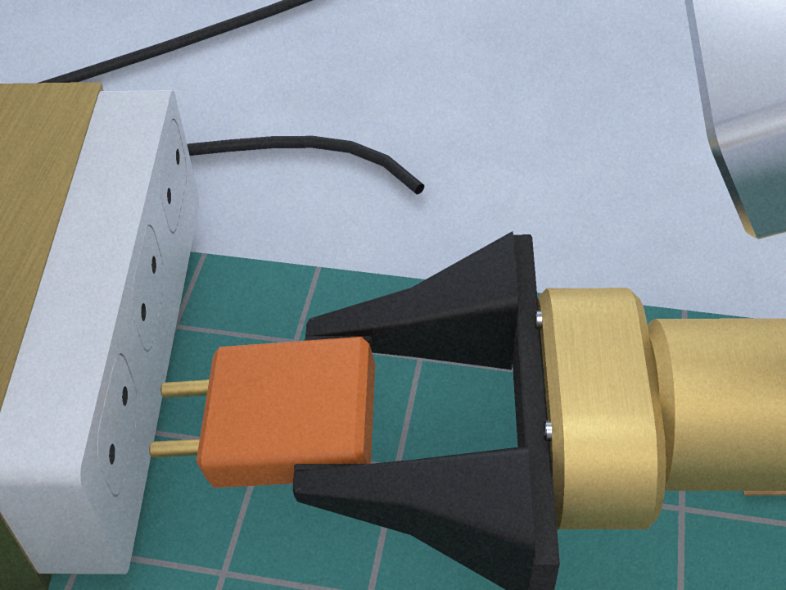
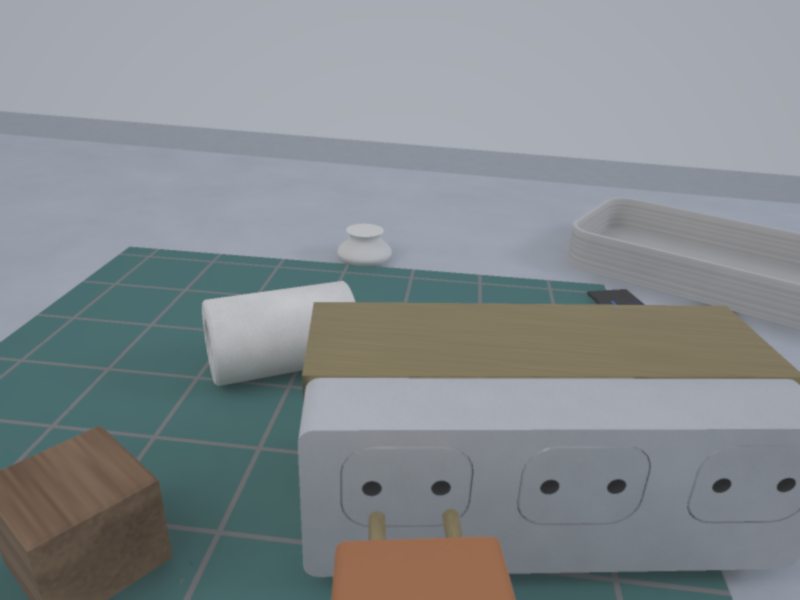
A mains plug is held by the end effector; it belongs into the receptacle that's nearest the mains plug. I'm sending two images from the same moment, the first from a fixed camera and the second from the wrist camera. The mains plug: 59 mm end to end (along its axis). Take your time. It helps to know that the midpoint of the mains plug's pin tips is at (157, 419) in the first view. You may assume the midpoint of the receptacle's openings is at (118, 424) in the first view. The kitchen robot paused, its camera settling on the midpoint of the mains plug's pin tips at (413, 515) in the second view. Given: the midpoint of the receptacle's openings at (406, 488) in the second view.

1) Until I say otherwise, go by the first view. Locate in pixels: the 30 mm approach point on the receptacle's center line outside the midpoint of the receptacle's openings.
(227, 424)

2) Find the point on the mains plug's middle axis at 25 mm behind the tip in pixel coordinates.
(245, 413)

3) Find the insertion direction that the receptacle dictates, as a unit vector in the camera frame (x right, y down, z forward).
[-1.00, 0.01, 0.04]

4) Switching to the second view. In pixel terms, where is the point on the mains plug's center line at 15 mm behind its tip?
(417, 557)

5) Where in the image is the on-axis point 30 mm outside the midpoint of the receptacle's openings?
(414, 580)

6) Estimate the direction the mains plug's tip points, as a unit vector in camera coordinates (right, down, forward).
[-0.04, -0.34, 0.94]

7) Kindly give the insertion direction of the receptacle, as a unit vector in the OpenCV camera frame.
[-0.05, -0.45, 0.89]

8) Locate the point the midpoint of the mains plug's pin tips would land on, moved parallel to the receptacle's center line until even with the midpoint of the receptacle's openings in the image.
(411, 486)

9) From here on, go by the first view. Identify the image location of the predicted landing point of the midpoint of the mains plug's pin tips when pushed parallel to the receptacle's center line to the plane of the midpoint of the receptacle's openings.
(119, 419)

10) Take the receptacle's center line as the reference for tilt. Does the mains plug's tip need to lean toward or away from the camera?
It needs to lean toward the camera.

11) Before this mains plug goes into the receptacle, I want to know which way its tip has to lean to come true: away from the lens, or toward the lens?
Toward the lens

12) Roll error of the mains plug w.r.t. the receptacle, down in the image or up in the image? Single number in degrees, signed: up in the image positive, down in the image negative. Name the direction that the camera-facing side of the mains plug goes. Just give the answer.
-2

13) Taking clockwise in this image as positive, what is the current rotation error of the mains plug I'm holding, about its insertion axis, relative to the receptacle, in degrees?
-2°

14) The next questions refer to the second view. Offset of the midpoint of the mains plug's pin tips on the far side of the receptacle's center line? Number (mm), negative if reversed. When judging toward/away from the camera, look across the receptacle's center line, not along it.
-0.4

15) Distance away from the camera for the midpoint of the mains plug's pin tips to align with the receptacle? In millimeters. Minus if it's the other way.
0.4

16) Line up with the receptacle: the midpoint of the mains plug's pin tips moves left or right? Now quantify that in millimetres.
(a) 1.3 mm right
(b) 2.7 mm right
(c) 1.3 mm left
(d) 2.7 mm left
c

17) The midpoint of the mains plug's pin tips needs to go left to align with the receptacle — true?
Yes
